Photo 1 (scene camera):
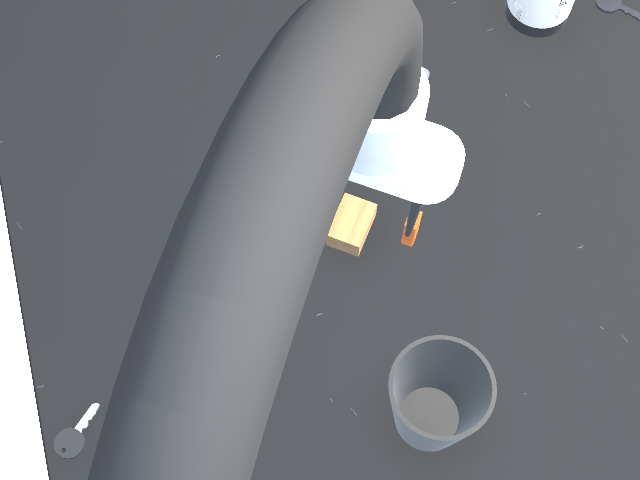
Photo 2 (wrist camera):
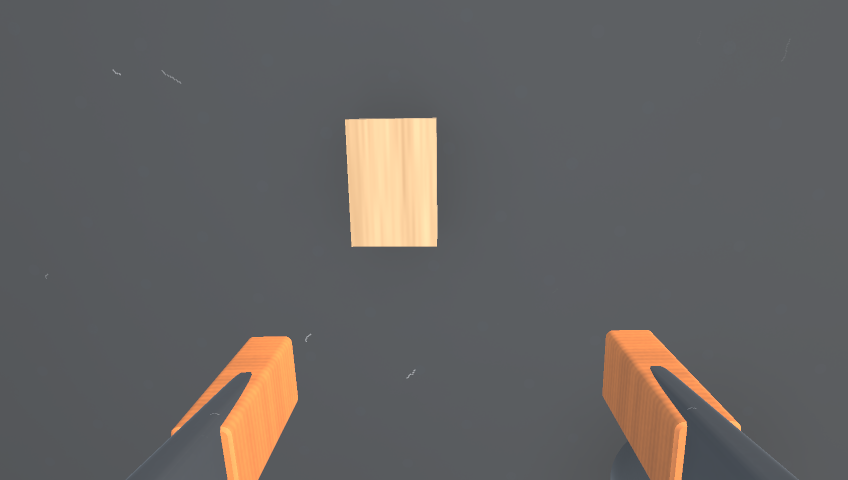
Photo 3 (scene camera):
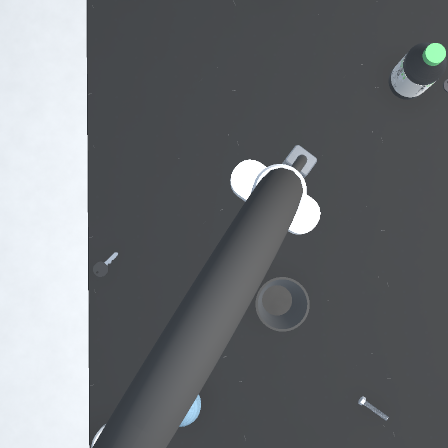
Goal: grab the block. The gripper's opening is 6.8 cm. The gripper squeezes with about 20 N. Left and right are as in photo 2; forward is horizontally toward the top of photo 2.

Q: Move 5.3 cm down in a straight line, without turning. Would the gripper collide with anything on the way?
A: No
